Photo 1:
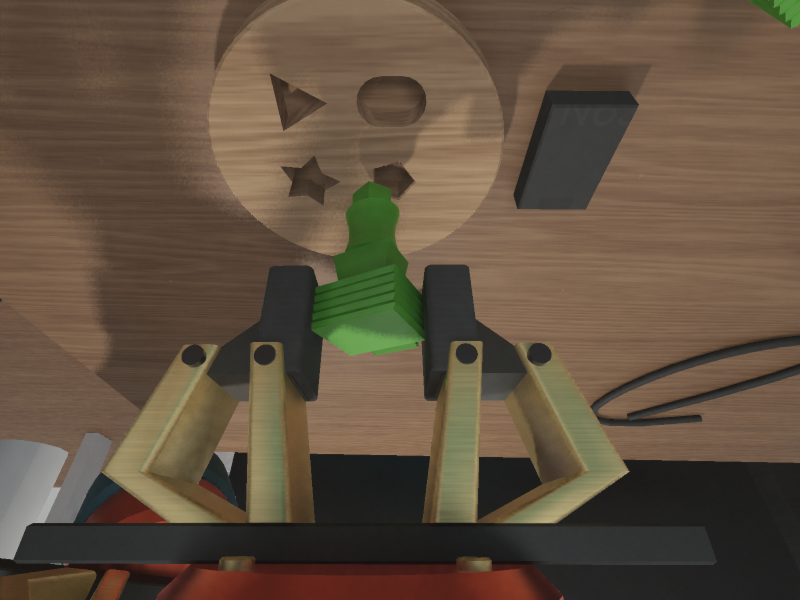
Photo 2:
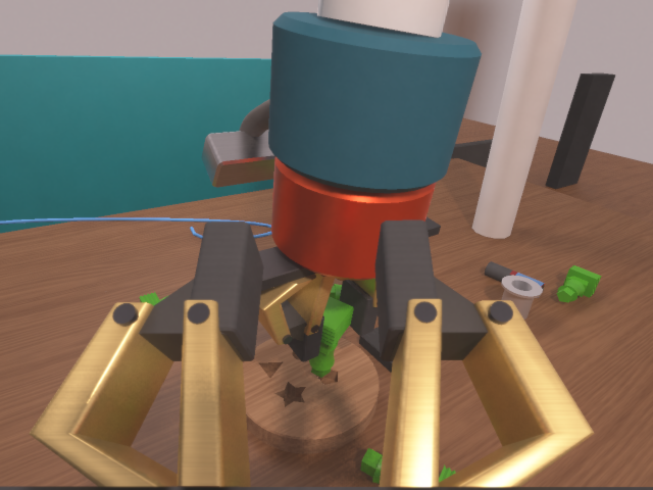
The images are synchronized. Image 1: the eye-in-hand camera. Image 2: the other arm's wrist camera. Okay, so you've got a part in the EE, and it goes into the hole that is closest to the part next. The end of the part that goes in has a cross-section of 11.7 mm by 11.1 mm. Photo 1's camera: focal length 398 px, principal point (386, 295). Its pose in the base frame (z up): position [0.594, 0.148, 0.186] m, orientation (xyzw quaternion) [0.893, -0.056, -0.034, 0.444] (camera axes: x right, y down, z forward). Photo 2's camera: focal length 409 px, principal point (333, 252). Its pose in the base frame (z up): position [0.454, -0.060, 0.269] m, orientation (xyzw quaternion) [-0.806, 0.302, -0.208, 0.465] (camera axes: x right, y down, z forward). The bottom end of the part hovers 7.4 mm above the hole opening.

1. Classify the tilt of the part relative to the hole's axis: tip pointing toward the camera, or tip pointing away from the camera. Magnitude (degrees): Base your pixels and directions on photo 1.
6° toward

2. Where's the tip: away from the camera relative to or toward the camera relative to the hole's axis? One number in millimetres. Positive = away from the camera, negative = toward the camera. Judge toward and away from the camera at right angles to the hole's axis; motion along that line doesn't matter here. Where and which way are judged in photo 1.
0

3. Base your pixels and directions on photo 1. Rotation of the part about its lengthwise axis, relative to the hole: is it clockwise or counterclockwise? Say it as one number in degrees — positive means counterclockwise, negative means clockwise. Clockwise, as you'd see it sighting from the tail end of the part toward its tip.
26

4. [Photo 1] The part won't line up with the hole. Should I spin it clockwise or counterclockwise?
Spin it 26° clockwise.

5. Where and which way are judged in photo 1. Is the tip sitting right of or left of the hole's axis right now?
Left

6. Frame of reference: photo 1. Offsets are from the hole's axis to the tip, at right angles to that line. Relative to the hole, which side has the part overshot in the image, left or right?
Left

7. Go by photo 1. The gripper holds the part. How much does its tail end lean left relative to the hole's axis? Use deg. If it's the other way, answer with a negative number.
-1
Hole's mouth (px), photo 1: (391, 181)
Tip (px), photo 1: (373, 195)
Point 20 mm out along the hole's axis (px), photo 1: (391, 225)
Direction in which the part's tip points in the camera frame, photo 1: [0.00, -0.86, 0.51]
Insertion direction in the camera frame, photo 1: [0.01, -0.80, 0.60]
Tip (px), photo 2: (320, 369)
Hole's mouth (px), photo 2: (328, 375)
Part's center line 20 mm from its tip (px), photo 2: (324, 346)
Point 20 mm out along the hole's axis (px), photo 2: (329, 351)
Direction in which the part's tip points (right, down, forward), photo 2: [-0.13, 0.83, 0.55]
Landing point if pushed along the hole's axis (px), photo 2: (320, 378)
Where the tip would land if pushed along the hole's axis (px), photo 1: (373, 180)

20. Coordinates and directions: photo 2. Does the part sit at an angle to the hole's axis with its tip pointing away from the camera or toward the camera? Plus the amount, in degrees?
5° away
